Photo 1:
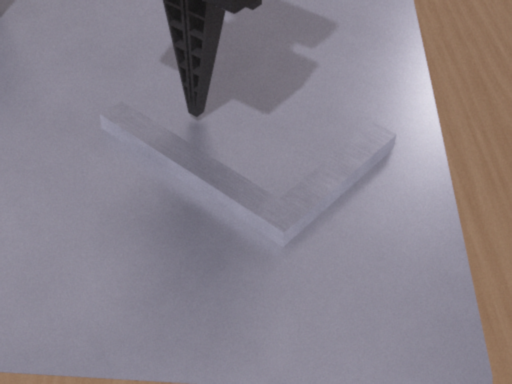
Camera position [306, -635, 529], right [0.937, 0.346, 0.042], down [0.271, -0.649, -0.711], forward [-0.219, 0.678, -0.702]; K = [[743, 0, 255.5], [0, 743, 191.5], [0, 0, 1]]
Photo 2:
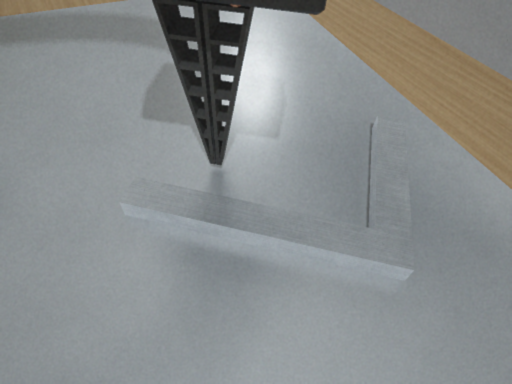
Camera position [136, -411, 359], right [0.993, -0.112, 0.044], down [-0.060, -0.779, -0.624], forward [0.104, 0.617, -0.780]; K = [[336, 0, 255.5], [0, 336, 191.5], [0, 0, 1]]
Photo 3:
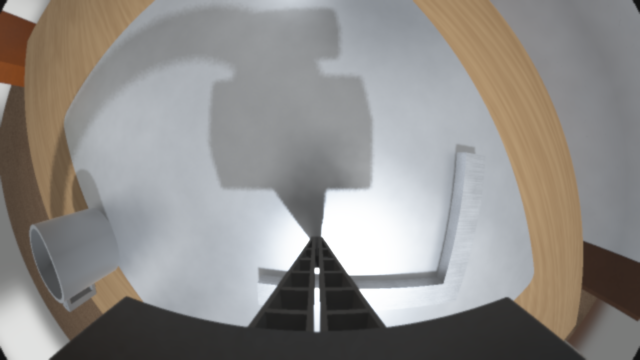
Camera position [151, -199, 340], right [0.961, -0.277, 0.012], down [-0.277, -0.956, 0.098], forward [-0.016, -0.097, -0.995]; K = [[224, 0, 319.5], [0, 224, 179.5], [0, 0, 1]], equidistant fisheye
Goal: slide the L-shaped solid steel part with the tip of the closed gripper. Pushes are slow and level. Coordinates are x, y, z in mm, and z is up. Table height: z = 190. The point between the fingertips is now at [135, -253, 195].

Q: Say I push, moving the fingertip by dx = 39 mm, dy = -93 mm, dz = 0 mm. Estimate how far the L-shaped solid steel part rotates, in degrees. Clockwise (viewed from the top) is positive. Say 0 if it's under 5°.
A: -32
